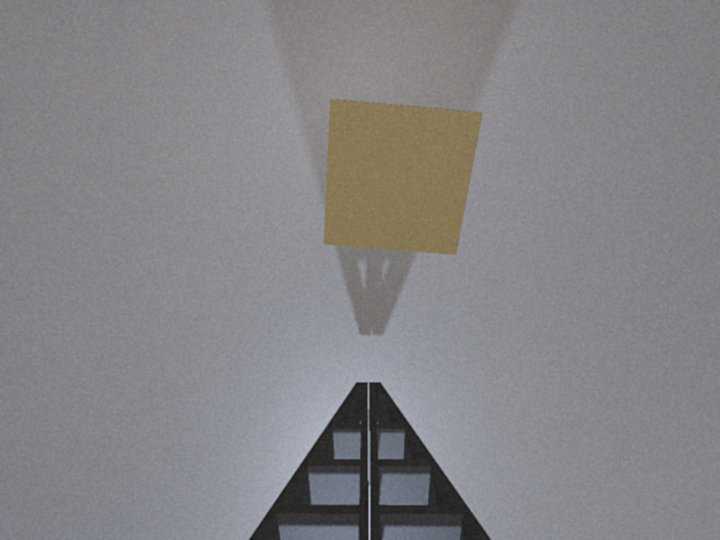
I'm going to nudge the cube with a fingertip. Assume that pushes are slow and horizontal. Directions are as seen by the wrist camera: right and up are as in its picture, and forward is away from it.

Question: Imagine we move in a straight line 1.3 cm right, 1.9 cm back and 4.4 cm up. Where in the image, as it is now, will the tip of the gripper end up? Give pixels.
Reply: [436, 209]

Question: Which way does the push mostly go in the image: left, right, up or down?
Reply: up

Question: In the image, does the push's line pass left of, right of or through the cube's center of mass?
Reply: Right of it

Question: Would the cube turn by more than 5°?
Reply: Yes
